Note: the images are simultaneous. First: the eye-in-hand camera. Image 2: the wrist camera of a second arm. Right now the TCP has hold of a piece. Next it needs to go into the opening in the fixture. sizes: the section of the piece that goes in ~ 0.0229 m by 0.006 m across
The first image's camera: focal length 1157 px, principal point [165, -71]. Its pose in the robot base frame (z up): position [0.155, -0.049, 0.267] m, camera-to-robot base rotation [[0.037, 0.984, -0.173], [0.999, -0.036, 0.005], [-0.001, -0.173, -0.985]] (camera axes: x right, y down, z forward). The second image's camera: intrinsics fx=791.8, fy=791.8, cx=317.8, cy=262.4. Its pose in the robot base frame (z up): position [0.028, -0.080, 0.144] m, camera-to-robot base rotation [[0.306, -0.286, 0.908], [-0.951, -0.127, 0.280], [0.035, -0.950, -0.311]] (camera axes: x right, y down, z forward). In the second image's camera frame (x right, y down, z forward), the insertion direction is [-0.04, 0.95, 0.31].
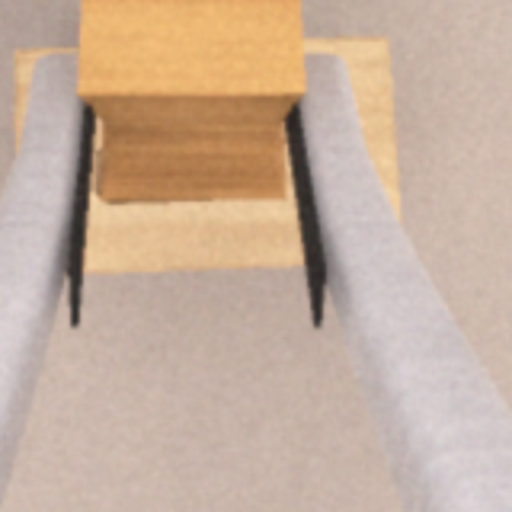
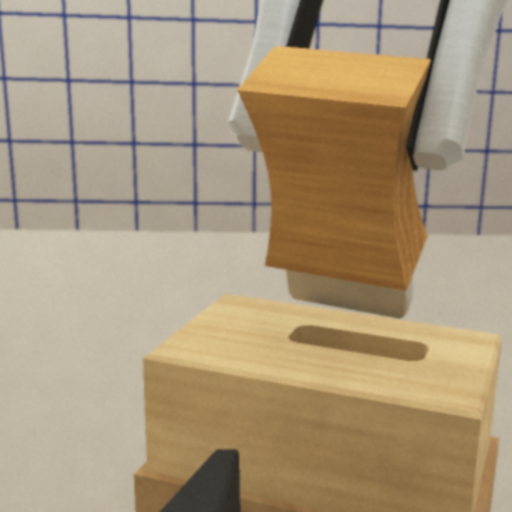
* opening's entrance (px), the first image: [178, 171]
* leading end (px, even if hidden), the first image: [193, 177]
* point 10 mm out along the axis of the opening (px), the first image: [178, 173]
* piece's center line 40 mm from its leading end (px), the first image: [191, 56]
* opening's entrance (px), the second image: [358, 342]
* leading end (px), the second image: [350, 298]
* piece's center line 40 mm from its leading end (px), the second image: [337, 107]
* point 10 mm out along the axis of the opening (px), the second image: [360, 292]
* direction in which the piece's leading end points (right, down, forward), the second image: [0.08, 0.76, 0.64]
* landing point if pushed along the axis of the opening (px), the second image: [348, 339]
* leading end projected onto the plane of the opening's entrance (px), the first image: [192, 175]
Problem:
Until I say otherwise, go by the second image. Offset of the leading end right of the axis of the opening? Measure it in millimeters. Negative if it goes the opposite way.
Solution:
-1.9
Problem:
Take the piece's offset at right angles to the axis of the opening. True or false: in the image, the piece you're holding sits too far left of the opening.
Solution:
True
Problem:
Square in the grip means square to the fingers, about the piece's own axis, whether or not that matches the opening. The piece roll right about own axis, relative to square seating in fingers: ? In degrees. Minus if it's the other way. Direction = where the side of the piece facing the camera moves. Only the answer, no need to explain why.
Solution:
0
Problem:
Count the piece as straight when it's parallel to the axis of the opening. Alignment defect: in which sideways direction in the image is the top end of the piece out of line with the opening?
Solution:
Left
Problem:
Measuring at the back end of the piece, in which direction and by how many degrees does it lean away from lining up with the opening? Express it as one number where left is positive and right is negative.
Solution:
+5°
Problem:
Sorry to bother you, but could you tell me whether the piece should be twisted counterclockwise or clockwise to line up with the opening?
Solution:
Counterclockwise
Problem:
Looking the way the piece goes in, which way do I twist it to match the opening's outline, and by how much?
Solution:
Counterclockwise, 2°
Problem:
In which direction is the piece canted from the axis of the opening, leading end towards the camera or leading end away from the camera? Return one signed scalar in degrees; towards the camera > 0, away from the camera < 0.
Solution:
-22
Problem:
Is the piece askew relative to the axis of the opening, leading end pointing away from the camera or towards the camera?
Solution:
away
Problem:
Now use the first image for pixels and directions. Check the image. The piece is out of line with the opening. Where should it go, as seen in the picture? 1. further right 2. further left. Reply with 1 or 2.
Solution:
2
